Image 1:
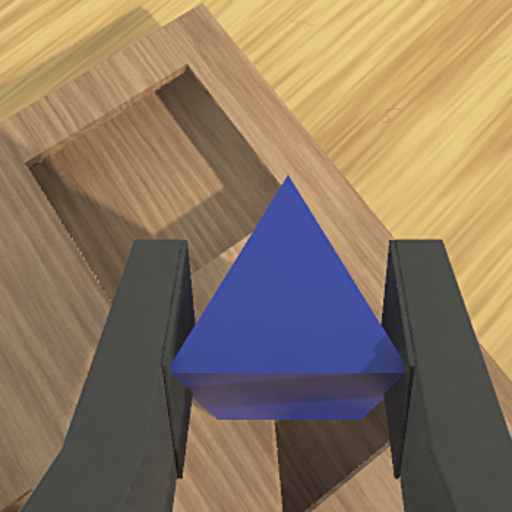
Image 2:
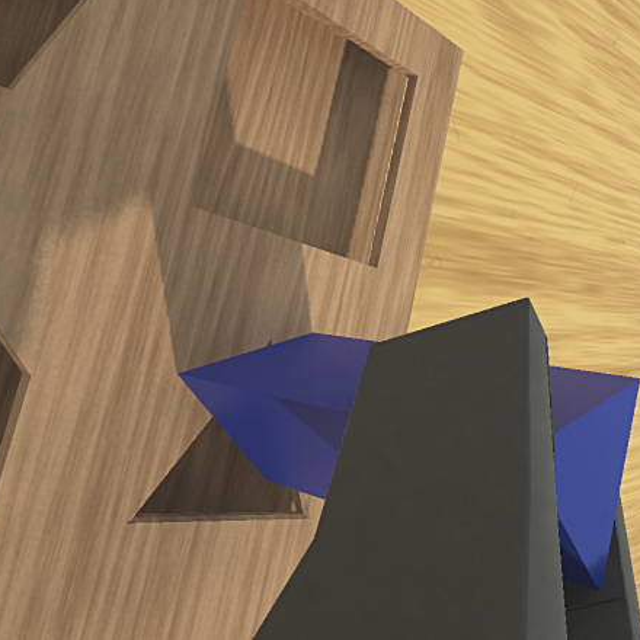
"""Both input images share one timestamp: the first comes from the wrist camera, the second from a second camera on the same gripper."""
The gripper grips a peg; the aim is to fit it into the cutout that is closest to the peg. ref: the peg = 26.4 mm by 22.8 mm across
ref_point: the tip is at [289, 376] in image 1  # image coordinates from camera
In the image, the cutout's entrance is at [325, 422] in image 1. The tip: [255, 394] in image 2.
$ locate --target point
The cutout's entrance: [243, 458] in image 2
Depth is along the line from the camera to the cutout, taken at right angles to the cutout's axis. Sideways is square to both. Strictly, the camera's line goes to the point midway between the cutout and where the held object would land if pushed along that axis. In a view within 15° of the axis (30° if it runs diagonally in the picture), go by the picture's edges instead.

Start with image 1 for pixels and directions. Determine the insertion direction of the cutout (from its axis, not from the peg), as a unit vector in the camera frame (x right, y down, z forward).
[0.00, 0.44, 0.90]
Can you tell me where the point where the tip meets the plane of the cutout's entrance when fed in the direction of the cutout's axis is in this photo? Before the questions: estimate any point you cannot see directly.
[289, 376]
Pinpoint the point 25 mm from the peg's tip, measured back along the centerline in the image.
[288, 356]
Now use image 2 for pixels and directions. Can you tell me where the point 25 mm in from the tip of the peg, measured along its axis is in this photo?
[356, 418]
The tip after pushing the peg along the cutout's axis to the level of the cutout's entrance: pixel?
[255, 394]
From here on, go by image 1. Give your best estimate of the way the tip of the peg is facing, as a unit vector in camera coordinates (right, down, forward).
[0.00, 0.44, 0.90]
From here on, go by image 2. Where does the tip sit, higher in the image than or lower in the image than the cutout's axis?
higher
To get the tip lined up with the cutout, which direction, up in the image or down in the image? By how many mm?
10.3 mm down
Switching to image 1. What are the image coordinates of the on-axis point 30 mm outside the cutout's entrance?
[333, 408]
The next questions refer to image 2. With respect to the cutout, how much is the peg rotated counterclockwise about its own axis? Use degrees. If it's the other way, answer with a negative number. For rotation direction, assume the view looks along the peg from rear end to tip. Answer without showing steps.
-36
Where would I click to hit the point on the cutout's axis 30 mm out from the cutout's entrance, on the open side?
[367, 498]
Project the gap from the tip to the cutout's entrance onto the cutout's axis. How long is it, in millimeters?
0.1 mm
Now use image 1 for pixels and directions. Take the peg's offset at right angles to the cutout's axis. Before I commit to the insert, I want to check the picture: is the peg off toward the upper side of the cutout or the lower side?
It's off toward the upper side in the picture.
